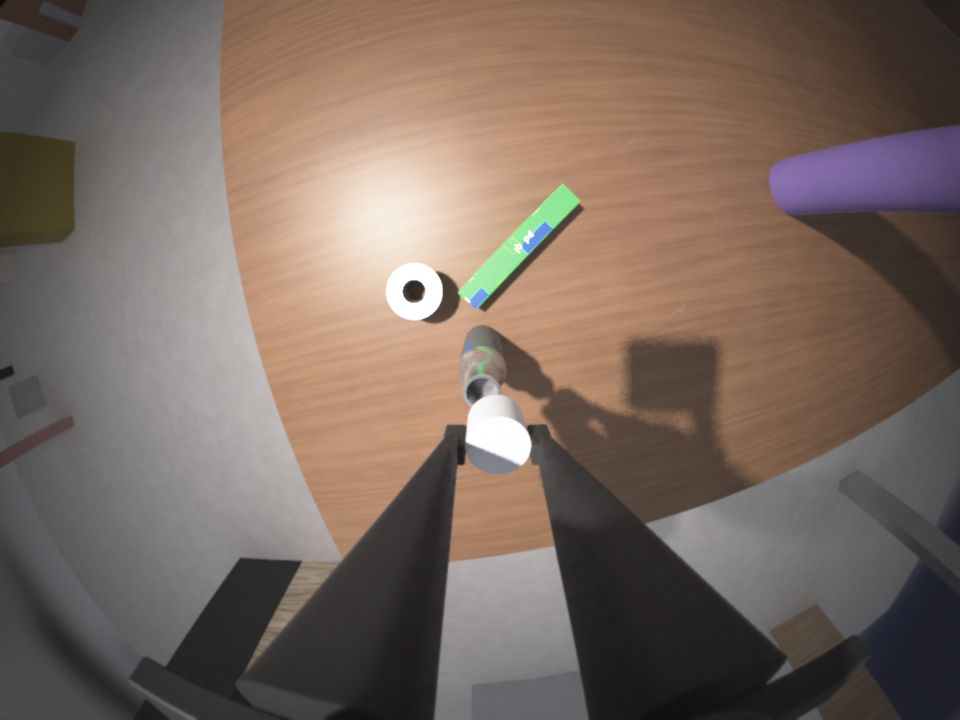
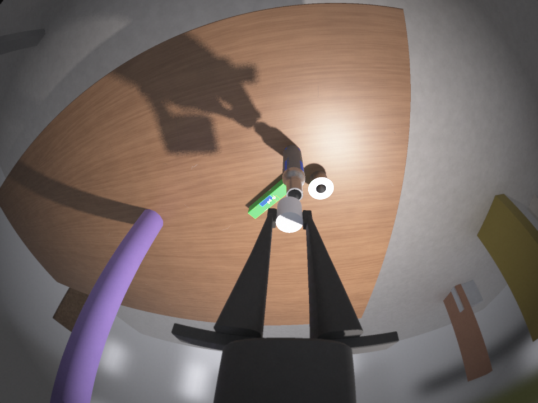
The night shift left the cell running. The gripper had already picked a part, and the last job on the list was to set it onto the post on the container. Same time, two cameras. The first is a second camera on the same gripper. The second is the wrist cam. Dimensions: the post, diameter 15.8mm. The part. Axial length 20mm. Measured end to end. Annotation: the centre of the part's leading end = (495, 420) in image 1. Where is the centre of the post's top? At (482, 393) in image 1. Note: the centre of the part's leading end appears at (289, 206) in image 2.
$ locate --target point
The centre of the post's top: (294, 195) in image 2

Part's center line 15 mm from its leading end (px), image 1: (497, 439)
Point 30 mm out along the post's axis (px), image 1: (481, 422)
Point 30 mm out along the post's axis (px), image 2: (295, 216)
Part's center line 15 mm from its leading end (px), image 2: (289, 218)
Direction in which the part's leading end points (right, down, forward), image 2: [0.07, -0.58, 0.81]
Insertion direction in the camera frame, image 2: [0.07, -0.58, 0.81]
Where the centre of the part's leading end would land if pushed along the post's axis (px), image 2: (289, 192)
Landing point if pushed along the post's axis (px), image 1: (494, 399)
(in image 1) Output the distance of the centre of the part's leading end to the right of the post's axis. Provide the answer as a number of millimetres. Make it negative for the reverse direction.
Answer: 4.9
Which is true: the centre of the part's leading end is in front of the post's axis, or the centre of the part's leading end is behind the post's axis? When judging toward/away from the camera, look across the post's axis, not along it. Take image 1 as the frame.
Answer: Behind
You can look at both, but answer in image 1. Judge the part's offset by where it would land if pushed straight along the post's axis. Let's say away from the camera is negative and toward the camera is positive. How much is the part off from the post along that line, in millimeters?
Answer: -3.2 mm
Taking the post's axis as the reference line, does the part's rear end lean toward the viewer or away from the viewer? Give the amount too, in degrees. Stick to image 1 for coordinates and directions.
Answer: 0 degrees
